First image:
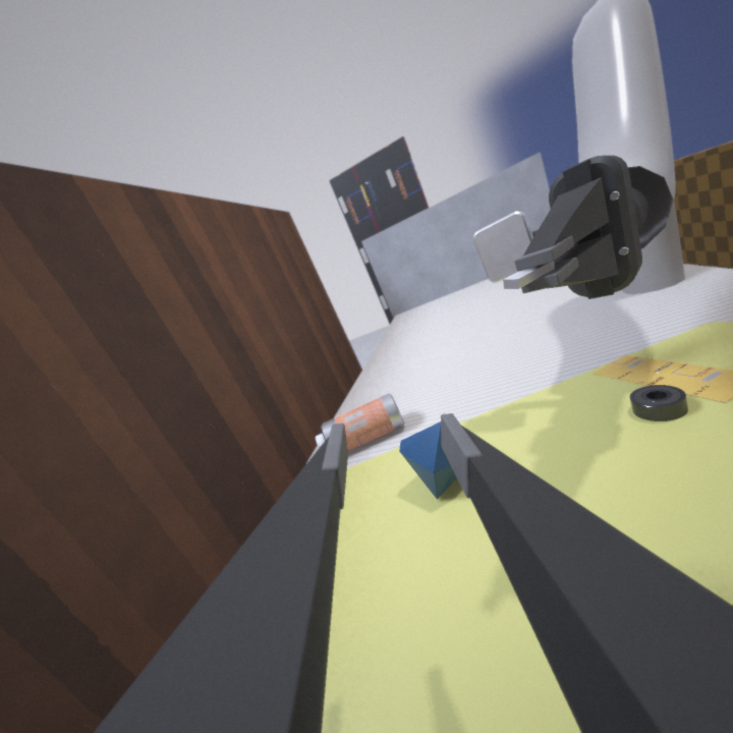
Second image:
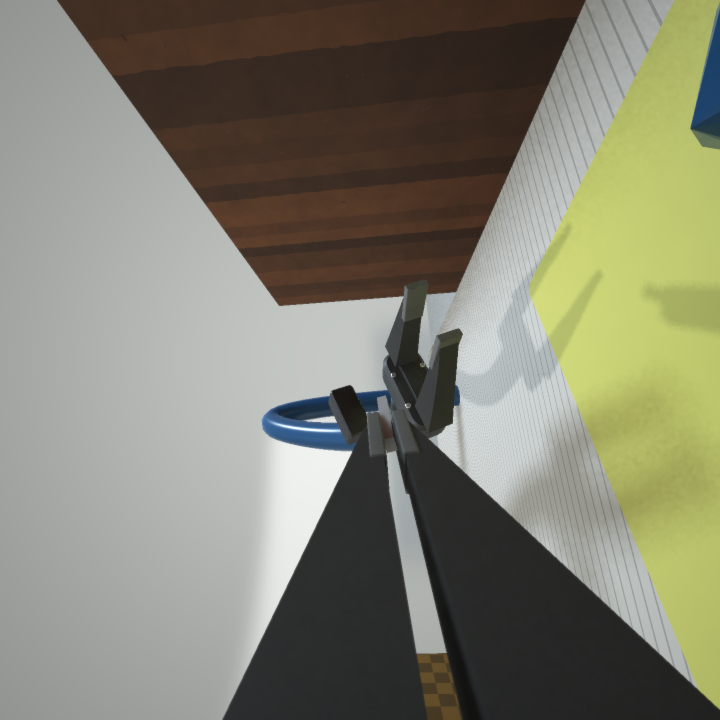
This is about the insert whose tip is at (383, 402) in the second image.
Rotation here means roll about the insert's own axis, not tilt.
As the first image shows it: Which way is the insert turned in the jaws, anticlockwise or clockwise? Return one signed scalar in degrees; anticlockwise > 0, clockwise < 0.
-11

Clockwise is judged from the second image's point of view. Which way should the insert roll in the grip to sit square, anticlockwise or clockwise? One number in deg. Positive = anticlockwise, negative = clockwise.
-11

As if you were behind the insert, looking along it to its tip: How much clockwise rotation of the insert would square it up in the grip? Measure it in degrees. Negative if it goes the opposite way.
11

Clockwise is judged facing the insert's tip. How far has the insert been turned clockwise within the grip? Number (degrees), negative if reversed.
11
